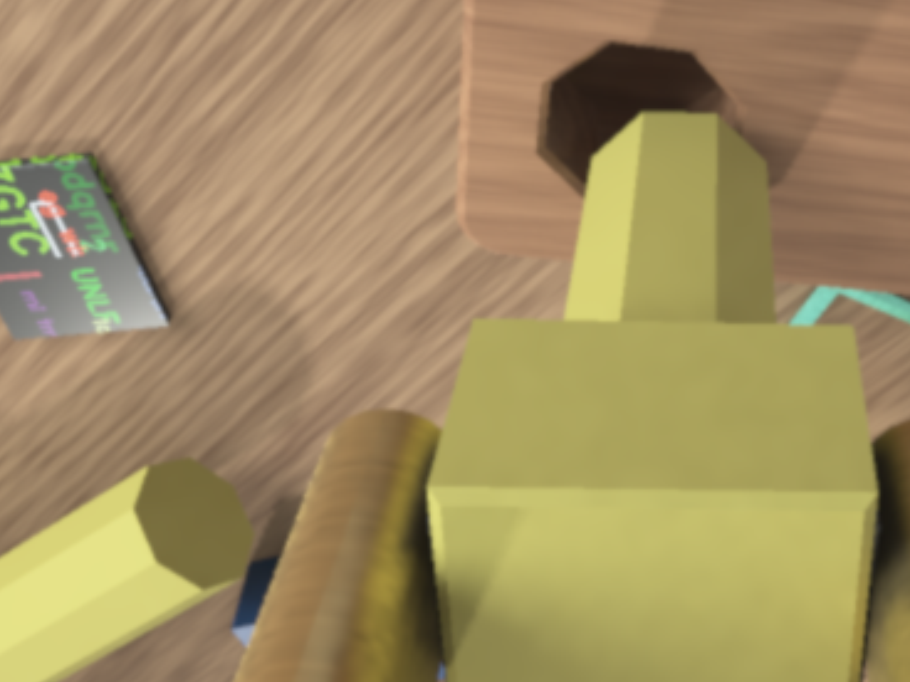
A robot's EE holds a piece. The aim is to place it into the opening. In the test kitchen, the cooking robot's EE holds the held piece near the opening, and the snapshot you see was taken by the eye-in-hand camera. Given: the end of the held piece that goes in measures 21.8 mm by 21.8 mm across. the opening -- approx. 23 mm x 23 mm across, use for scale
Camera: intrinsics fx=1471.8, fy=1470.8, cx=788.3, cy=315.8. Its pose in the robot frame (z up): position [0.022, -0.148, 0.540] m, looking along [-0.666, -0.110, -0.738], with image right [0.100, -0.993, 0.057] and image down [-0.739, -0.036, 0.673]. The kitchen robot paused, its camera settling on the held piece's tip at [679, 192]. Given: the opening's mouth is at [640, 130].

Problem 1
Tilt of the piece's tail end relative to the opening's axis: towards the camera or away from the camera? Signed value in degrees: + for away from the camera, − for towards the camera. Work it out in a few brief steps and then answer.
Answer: If it were straight, the piece would be seen about 37° from end-on
It's seen about 27° from end-on
Its tail end leans 37 - 27 = 10° towards the camera, so its leading end points away from the camera
So: -10
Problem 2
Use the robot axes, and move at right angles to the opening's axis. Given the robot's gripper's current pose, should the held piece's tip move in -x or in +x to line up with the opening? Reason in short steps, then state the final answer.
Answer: Move right ≈ -5.0 mm, along [0.03, -1.00, 0.00]
Move away from the camera ≈ -7.7 mm, along [-1.00, -0.03, 0.00]
x: -5.0 × 0.03 + -7.7 × -1.0 = 7.6 mm
So: +x
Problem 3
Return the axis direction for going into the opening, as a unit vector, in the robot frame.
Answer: [0.00, 0.00, -1.00]
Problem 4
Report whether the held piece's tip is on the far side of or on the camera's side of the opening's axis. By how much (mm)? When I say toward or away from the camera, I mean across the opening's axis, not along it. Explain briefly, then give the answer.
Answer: Leading end at [679, 192], opening at [640, 130]
Gap along the axis ≈ 2.3 mm
Pushed straight in, it lands at [679, 181]
Its miss has a component of 49.7 px away from the camera
Scale that way ≈ 6.44 px/mm
Offset = 49.7 / 6.44 = 7.7 mm
So: far side, 7.7 mm
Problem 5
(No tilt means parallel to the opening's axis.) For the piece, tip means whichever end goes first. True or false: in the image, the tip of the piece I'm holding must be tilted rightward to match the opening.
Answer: False
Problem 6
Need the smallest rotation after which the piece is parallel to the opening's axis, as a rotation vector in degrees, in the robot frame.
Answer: [2, -11, 0]
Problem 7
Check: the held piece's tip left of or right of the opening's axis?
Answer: right
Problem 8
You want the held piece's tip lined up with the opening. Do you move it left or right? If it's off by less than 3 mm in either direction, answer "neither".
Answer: left
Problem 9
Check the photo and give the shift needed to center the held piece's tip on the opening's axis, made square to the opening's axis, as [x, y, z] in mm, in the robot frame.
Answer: [7.6, 5.2, 0.0]
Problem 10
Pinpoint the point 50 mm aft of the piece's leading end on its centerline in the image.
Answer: [667, 421]
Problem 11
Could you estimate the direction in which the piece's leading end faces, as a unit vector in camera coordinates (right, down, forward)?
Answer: [-0.04, -0.52, 0.85]
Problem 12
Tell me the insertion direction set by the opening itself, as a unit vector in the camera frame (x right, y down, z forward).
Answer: [-0.06, -0.67, 0.74]
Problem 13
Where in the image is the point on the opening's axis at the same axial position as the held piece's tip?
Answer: [640, 141]
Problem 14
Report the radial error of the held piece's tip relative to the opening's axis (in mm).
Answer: 9.2 mm
